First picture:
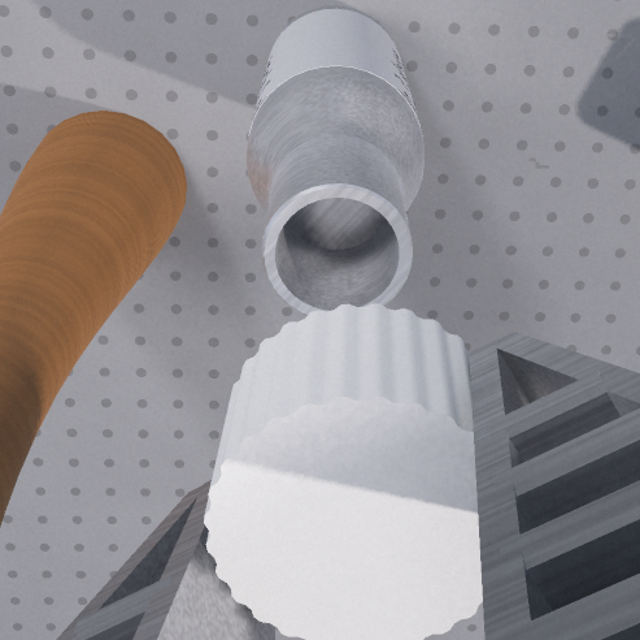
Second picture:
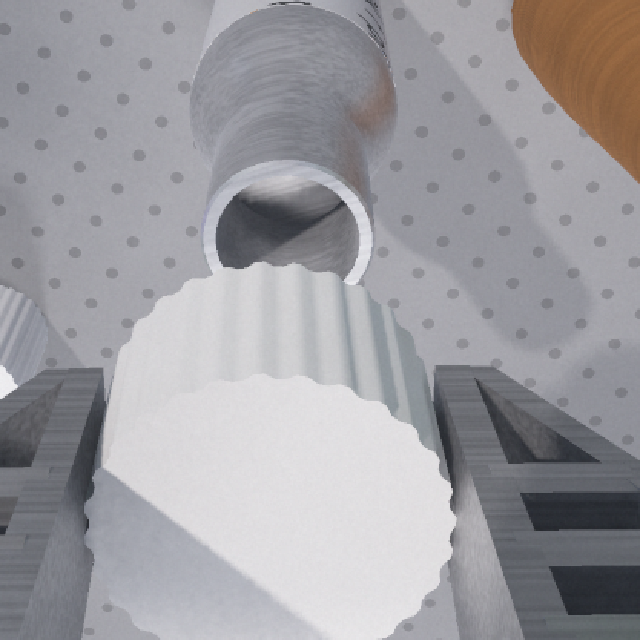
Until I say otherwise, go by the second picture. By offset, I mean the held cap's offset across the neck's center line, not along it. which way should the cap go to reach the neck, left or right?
right
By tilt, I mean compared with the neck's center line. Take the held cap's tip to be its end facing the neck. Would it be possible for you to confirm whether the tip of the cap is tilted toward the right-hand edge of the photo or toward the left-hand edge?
It is tilted toward the left-hand edge.
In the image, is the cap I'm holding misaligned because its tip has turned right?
No
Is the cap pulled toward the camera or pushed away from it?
pulled
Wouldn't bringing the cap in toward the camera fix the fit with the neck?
No
